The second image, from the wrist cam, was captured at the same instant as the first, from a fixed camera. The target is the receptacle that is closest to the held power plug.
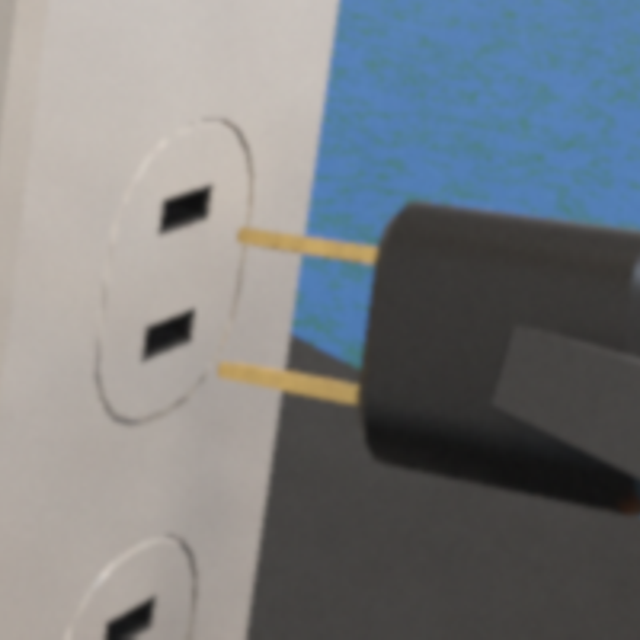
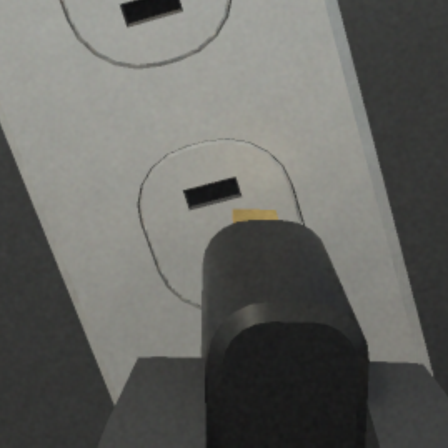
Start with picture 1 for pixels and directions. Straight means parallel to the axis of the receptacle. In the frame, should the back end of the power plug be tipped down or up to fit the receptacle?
down
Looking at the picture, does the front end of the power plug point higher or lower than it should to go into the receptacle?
lower
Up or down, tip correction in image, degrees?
Up 10°
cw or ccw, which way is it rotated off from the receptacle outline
cw
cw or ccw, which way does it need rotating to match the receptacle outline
ccw
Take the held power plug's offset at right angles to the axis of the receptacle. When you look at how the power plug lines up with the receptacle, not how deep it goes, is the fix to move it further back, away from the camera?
No
